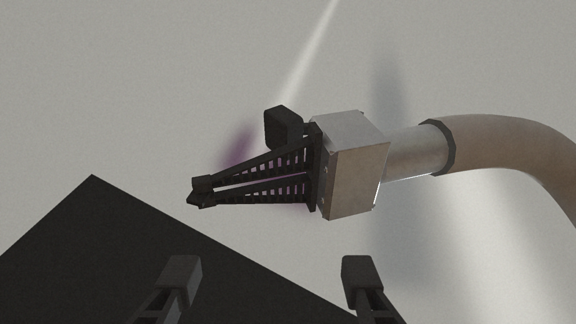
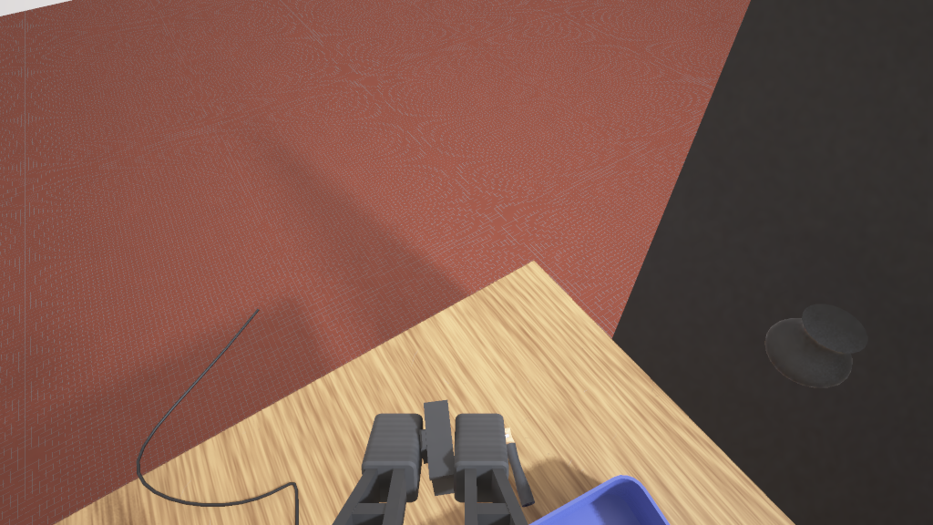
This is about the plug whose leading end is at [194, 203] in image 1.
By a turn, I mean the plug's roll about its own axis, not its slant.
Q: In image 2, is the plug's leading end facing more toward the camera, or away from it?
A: Away
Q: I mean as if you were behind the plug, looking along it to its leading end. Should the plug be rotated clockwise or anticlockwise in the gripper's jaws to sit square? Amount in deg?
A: 7.6° clockwise
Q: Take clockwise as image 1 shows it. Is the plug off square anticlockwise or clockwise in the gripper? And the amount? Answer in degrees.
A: 7.6° clockwise
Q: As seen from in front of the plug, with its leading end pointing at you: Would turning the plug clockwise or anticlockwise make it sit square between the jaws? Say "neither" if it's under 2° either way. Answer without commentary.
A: Anticlockwise
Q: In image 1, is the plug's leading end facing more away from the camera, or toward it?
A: Toward
